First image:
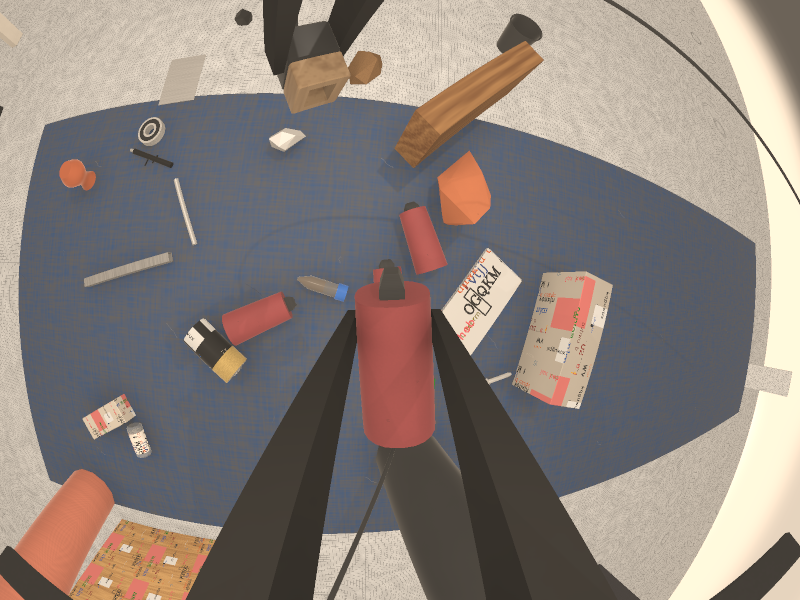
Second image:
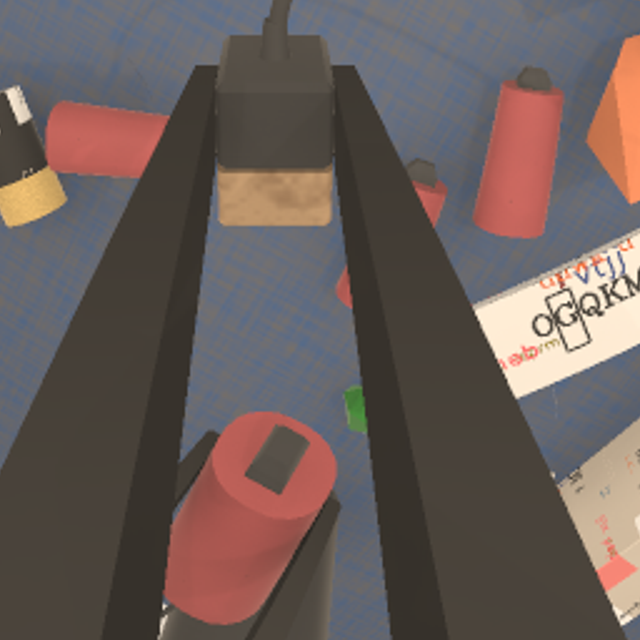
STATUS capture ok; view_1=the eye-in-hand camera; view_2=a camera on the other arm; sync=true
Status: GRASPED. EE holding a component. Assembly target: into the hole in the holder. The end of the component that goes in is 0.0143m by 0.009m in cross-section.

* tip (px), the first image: (391, 270)
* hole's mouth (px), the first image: (319, 95)
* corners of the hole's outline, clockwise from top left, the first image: (309, 90), (337, 83), (327, 100), (303, 107)
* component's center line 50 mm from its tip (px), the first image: (397, 384)
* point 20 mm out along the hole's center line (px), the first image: (339, 147)
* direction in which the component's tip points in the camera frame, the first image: [-0.04, -0.93, -0.37]
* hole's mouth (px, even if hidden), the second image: (274, 190)
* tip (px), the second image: (286, 443)
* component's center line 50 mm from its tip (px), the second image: (233, 538)
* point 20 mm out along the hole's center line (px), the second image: (274, 286)
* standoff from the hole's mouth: 67 mm
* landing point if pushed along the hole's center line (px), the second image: (289, 178)
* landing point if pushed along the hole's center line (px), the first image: (323, 98)
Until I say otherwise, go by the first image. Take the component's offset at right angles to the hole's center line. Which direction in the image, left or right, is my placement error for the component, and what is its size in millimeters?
Right, 1 mm
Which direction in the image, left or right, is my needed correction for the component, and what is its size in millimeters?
Left, 1 mm
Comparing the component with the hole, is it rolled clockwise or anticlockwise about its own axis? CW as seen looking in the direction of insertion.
anticlockwise
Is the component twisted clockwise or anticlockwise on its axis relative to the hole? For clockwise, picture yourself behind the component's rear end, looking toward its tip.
anticlockwise
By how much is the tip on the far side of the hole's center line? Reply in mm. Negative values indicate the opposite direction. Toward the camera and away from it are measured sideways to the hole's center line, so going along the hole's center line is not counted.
5
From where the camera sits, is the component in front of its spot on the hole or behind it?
behind
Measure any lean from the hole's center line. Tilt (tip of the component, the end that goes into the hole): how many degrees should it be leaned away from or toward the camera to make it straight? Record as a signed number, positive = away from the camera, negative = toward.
4.3°
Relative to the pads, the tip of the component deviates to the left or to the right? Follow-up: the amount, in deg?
left, 2.0°
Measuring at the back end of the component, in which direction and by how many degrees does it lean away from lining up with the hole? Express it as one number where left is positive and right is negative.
+17.6°
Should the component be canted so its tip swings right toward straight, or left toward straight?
Left
